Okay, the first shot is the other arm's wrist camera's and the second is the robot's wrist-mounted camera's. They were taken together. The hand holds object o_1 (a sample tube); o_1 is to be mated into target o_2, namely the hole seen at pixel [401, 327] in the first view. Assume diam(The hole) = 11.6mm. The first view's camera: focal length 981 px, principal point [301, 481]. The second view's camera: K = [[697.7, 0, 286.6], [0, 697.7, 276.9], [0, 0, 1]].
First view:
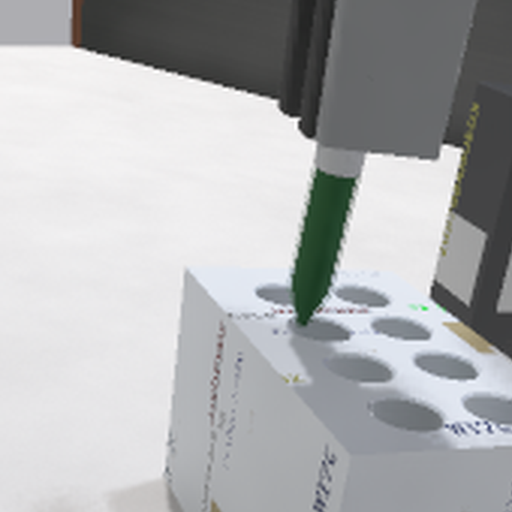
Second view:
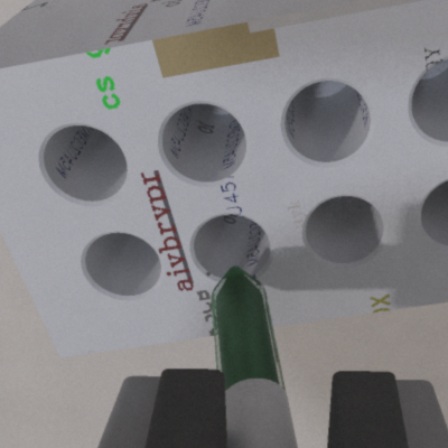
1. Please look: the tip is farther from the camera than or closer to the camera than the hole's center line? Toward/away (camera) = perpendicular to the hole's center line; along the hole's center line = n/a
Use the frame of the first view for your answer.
closer
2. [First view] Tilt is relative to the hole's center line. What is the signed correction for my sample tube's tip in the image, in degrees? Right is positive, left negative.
4°
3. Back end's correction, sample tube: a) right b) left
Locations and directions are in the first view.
b
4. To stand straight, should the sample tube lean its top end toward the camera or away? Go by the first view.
away
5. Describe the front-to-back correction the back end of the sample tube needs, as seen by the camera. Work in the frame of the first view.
Leaning away from the camera
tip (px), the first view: [301, 326]
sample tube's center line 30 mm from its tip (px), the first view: [338, 164]
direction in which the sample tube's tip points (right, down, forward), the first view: [-0.20, 0.78, 0.59]
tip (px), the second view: [235, 271]
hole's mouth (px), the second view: [204, 145]
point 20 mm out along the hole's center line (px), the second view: [186, 217]
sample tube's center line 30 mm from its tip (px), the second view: [254, 407]
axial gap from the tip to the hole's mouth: 0 mm
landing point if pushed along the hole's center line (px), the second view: [235, 270]
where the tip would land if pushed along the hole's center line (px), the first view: [300, 327]
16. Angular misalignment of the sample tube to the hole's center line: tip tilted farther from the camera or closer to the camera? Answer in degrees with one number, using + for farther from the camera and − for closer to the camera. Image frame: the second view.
3
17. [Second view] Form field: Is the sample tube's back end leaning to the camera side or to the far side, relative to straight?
The back end leans 3° to the camera side.
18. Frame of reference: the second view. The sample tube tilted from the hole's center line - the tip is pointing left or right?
left
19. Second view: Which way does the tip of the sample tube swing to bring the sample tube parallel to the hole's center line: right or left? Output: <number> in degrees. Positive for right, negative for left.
7
